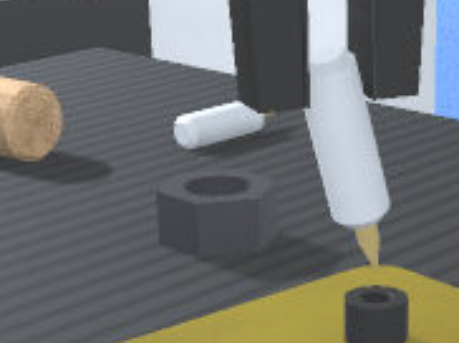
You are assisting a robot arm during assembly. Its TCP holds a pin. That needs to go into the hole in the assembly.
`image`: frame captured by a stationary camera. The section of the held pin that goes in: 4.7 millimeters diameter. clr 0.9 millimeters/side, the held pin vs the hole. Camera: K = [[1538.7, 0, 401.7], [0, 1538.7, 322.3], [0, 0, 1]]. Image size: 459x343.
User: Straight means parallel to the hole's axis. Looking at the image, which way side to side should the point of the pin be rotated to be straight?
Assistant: Left
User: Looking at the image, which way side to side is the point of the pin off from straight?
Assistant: Right
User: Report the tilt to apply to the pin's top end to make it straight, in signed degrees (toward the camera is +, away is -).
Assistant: -10°
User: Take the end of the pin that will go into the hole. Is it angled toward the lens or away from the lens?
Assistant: Away from the lens
